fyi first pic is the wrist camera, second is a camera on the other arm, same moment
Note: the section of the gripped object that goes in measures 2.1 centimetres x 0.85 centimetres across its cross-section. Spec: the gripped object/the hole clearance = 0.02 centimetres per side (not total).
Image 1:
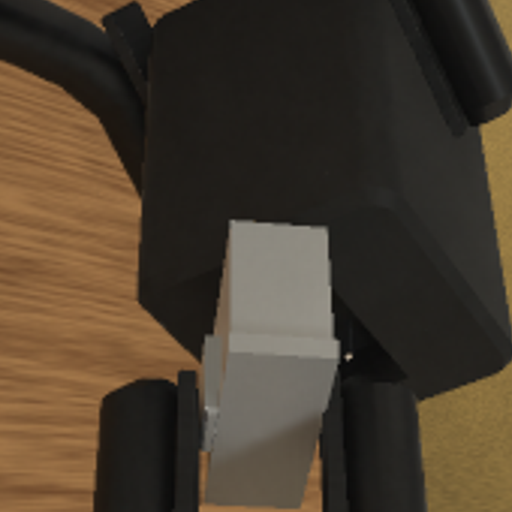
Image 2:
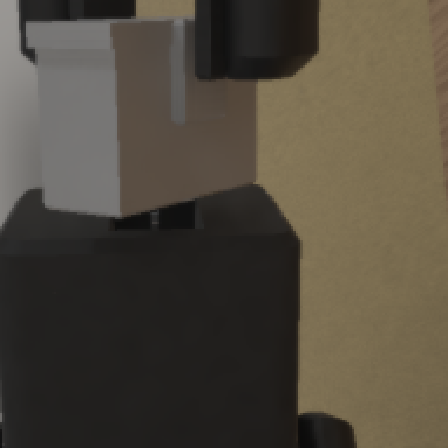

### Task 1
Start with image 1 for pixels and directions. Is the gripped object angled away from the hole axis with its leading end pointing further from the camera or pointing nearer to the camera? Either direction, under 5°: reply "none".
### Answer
none
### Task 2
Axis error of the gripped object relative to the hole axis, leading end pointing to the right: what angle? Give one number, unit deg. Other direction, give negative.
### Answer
0
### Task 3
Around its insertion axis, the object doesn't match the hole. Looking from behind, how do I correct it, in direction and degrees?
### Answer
Counter-clockwise by 38°
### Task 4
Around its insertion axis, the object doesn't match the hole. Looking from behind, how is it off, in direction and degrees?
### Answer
Clockwise by 38°
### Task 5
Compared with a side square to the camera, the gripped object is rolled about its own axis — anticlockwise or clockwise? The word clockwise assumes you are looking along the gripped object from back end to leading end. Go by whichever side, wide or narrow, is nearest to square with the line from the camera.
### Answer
Clockwise
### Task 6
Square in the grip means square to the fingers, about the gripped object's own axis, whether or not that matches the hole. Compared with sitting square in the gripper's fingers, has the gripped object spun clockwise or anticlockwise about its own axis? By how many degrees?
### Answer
7° clockwise
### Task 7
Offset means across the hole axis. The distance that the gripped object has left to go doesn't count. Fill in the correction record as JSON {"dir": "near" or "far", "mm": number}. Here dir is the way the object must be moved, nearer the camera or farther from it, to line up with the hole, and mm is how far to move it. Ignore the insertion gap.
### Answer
{"dir": "far", "mm": 9.6}
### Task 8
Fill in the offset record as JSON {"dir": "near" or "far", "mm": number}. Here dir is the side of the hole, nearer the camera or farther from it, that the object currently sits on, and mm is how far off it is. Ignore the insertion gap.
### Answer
{"dir": "near", "mm": 9.6}
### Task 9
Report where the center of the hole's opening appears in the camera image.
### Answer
(321, 336)
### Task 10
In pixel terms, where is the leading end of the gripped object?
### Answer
(264, 299)
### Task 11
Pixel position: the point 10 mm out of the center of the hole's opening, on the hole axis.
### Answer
(325, 417)
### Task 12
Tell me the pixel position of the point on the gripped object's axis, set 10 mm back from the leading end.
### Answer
(266, 384)
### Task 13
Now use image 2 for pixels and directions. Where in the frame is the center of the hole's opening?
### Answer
(154, 208)
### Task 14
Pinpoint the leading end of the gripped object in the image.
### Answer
(156, 196)
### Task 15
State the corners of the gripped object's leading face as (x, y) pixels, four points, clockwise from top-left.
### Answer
(44, 209), (185, 177), (256, 183), (120, 219)
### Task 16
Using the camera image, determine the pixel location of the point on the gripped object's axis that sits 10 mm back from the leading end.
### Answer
(153, 84)
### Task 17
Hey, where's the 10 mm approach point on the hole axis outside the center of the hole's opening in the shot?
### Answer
(152, 108)
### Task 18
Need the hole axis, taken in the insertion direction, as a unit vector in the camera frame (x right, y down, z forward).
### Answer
[0.01, 0.95, 0.32]
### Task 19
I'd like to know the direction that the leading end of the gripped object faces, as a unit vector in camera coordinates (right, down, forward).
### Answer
[0.01, 0.95, 0.32]
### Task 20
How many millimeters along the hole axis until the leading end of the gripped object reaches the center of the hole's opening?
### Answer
3.2 mm
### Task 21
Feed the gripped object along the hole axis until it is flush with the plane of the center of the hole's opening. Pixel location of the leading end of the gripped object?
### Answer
(157, 230)
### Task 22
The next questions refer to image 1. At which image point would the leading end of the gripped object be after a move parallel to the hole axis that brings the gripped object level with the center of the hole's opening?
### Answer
(264, 274)
